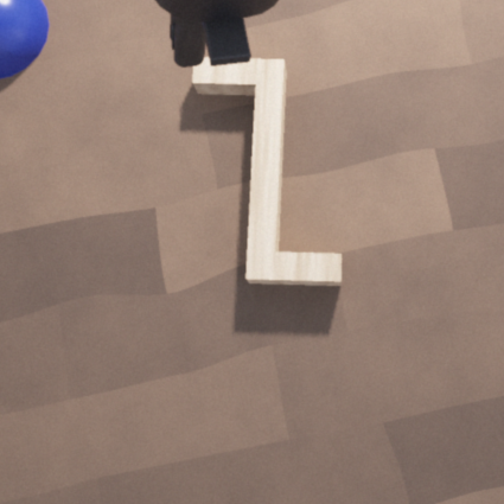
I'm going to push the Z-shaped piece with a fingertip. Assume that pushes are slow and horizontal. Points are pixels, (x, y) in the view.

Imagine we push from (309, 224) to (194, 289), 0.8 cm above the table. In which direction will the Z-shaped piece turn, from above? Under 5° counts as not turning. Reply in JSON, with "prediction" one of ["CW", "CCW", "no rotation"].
{"prediction": "CW"}

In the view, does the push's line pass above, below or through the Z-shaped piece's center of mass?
Below it

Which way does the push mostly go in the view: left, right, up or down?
left
